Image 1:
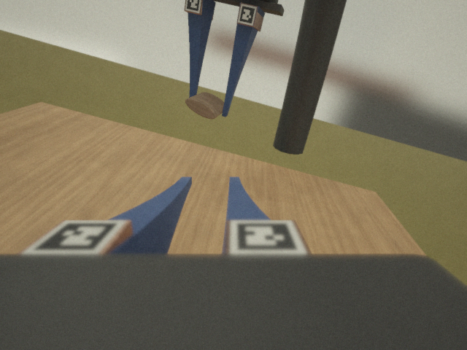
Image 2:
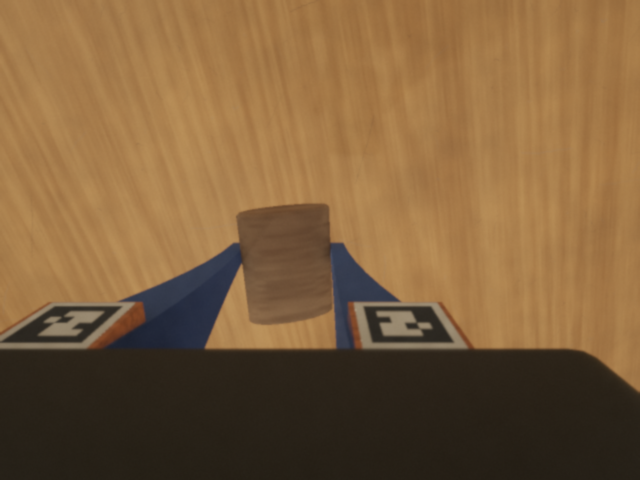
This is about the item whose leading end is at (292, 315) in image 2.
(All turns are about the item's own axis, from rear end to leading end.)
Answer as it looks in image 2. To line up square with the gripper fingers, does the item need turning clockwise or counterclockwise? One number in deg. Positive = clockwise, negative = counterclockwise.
+14

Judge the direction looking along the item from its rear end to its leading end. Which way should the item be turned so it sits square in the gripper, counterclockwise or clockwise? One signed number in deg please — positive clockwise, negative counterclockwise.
+14

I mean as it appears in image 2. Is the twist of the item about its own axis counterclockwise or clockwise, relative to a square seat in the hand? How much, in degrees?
Counterclockwise, 14°

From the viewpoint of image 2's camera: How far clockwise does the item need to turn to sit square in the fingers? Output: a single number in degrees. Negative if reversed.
+14
